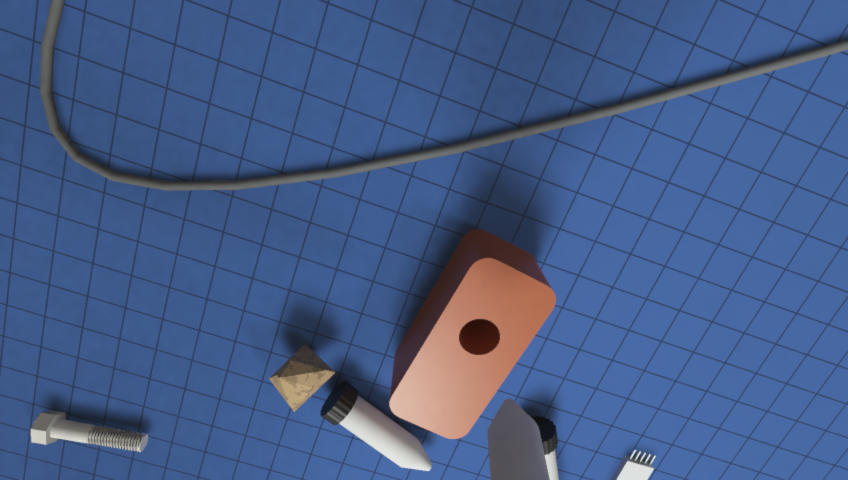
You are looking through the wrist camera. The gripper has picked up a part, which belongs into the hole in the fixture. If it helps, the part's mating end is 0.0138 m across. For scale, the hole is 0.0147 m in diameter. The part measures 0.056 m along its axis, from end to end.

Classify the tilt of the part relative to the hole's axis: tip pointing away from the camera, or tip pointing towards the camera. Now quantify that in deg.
0°
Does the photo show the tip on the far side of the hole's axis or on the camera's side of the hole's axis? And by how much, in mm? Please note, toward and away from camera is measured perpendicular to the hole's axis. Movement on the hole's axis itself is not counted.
far side, 2.0 mm
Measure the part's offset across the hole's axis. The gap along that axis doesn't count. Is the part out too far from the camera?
Yes
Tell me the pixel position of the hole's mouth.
(479, 337)
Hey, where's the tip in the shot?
(509, 403)
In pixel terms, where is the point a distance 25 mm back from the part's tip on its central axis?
(518, 470)
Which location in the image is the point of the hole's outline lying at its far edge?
(483, 354)
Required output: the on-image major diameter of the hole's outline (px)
41 px
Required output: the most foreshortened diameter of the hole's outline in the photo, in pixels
36 px
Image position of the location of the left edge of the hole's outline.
(459, 341)
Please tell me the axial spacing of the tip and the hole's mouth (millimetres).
36.1 mm
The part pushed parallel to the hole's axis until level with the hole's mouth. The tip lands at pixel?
(492, 339)
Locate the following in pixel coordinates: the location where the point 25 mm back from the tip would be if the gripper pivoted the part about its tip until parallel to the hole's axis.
(525, 468)
